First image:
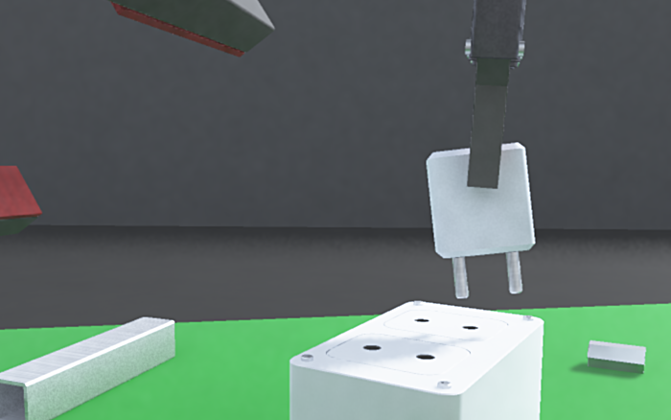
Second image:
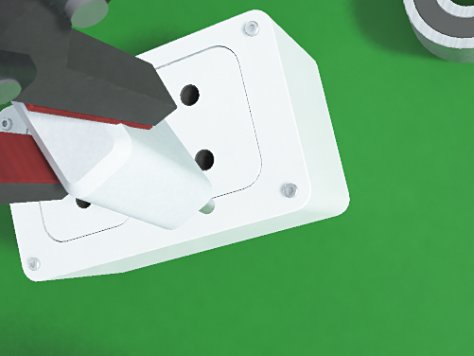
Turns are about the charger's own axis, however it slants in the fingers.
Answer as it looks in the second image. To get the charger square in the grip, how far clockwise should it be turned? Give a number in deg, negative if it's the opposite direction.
+9.4
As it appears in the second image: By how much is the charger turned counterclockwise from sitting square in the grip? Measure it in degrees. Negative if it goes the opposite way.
+9.4
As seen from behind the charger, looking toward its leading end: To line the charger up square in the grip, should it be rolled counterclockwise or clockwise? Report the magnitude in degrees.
9.4 degrees clockwise
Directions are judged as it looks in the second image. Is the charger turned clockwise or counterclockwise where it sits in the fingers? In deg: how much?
9.4 degrees counterclockwise
